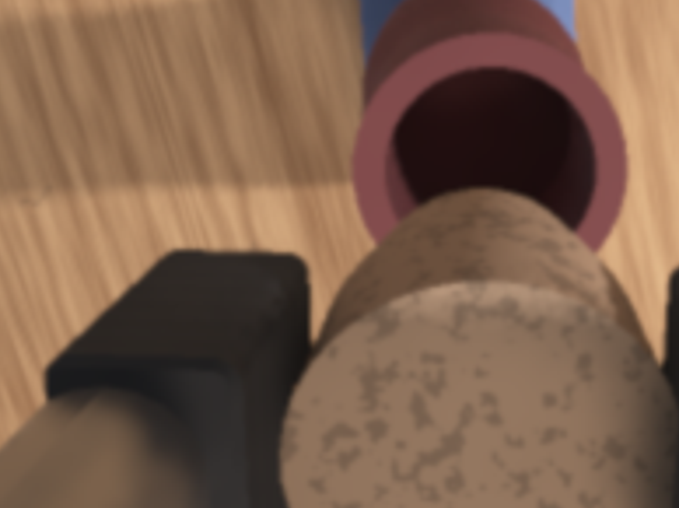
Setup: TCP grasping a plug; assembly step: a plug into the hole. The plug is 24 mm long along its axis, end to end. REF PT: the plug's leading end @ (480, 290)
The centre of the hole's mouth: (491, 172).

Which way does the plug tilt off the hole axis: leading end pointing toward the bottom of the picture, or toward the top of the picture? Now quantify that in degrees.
up, 6 degrees
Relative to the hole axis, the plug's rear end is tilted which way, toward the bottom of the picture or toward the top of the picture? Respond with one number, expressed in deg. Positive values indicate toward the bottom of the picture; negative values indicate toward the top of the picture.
6
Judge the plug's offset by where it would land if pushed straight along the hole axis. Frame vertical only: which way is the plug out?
Toward the bottom
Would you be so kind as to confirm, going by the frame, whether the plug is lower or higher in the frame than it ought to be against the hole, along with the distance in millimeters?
Lower, 2 mm
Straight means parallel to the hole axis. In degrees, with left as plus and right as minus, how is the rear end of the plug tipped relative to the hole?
+2°
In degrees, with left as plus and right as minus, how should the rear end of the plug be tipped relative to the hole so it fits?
-2°
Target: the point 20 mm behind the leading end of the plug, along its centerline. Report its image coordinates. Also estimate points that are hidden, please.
(483, 426)
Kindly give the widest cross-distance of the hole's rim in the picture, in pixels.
212 px
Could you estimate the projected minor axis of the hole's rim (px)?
206 px
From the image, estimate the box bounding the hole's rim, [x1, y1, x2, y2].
[384, 66, 596, 273]
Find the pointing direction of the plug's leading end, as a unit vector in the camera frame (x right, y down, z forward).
[-0.05, -0.37, 0.93]
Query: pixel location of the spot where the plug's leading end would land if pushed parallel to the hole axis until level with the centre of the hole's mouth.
(469, 191)
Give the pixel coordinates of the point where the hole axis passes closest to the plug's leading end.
(510, 265)
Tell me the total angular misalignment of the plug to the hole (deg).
6 degrees
